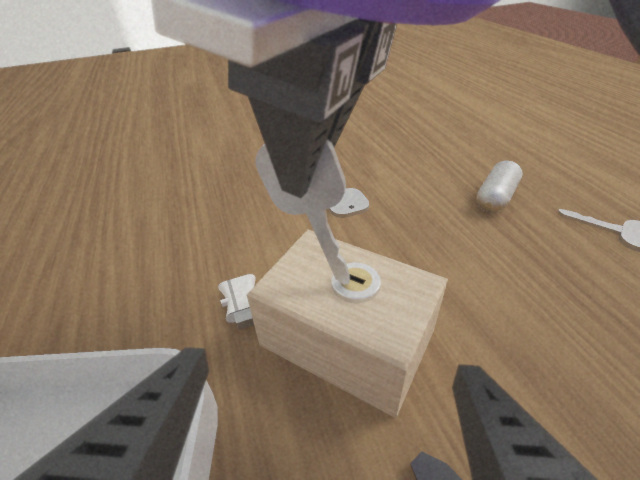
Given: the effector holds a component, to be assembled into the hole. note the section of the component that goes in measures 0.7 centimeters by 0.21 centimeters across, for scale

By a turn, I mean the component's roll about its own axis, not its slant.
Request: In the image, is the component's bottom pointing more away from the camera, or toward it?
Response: Away
